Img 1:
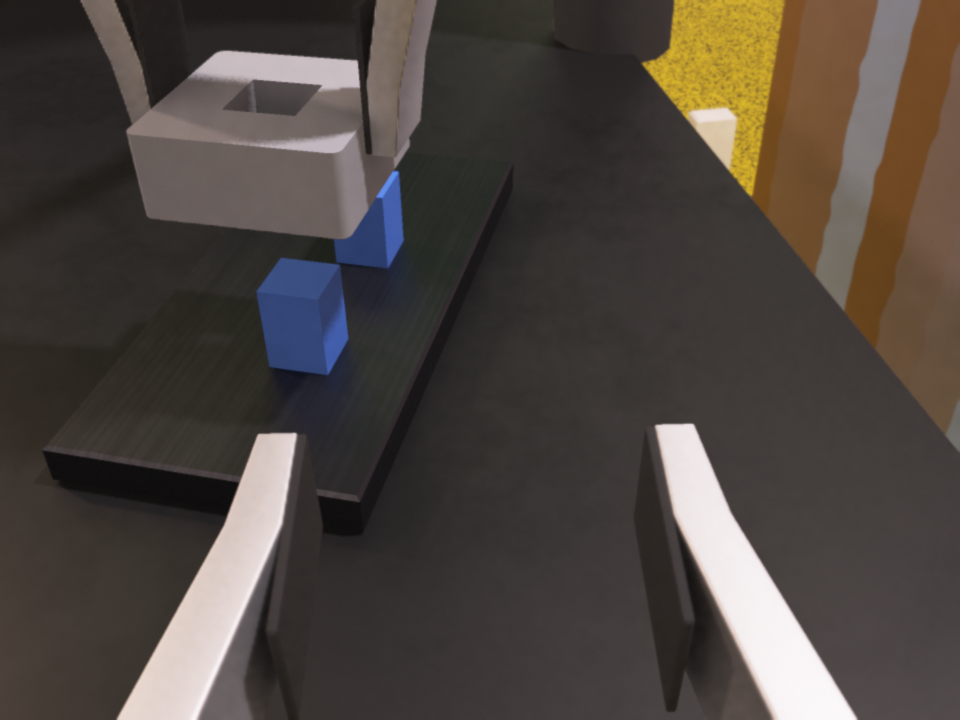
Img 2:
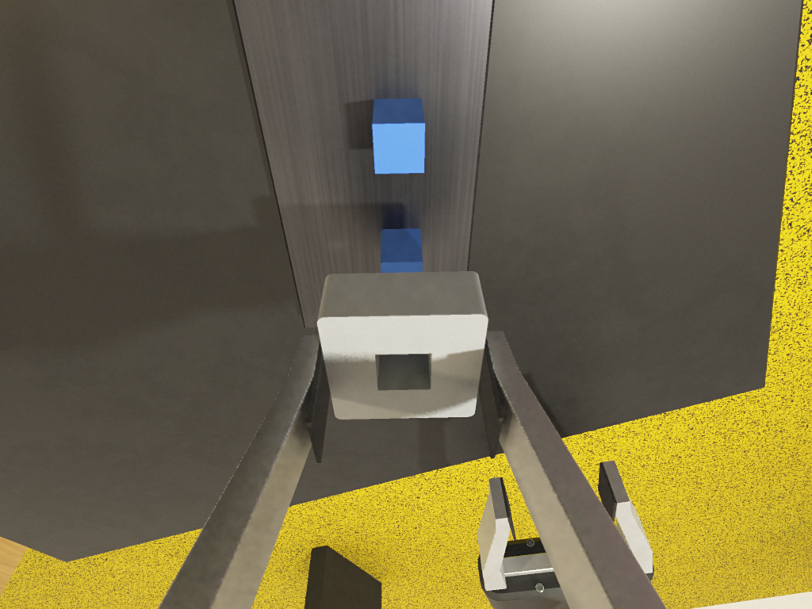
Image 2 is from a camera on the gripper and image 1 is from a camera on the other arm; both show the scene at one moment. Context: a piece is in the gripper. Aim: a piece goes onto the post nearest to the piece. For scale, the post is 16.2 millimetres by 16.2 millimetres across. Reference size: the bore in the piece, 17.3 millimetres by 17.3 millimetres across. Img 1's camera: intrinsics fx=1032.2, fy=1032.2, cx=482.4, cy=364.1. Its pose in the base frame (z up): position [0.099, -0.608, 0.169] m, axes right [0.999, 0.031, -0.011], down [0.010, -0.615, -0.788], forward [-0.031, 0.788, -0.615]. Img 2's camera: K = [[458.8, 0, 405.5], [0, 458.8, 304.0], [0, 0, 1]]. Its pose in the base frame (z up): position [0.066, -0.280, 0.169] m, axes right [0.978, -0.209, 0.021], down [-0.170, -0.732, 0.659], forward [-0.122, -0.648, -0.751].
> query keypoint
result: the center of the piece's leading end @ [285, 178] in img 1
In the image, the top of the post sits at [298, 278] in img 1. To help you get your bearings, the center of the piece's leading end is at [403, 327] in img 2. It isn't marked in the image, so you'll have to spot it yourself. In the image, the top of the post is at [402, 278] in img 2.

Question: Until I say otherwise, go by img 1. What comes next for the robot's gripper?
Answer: It's lined up and straight, so slide it straight on.

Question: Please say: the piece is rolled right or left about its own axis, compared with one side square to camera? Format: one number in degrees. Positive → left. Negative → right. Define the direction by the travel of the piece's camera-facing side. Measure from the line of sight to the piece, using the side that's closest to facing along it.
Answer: 25.6
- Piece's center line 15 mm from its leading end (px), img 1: [276, 119]
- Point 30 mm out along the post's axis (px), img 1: [283, 171]
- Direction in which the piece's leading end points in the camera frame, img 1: [0.02, 0.79, 0.61]
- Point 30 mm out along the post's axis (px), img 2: [403, 332]
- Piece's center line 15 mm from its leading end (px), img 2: [403, 359]
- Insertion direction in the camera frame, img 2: [-0.02, -0.66, 0.75]
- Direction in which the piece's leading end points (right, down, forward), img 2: [-0.02, -0.66, 0.75]
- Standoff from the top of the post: 28 mm
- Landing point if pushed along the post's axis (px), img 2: [402, 278]
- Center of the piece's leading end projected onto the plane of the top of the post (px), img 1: [299, 277]
